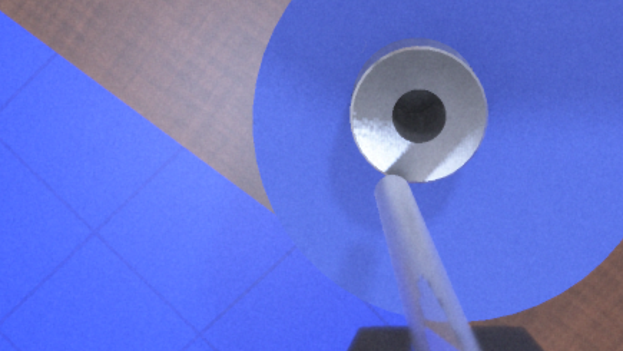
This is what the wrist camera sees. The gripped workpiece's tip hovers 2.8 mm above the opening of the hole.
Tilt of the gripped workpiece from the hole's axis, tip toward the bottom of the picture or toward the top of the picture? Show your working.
Tip at [392, 192]
50 mm back along its center line: [418, 268]
If it were straight, that would be at [397, 286]
The difference has a component of 18.3 px toward the top of the picture
At about 8.44 px/mm, that's 18.3 / 8.44 = 2.2 mm
Its back end leans asin(2.2 / 50) = 3° that way, so its tip points toward the bottom of the picture
Final answer: down

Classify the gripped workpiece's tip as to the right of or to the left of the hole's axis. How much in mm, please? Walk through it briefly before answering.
Tip at [392, 192], hole at [419, 116]
Gap along the axis ≈ 2.8 mm
Pushed straight in, it lands at [392, 188]
Its miss has a component of 26.5 px to the left
Scale that way ≈ 6.49 px/mm
Offset = 26.5 / 6.49 = 4.1 mm
Final answer: 4.1 mm left

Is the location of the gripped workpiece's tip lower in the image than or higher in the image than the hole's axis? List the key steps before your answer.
Tip at [392, 192], hole at [419, 116]
Gap along the axis ≈ 2.8 mm
Pushed straight in, it lands at [392, 188]
Its miss has a component of 72.4 px toward the bottom of the picture
Scale that way ≈ 6.4 px/mm
Offset = 72.4 / 6.4 = 11.3 mm
Final answer: lower
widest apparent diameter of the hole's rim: 54 px
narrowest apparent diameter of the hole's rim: 53 px
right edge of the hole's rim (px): [446, 116]
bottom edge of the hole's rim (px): [418, 143]
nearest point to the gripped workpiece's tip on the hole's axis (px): [419, 119]
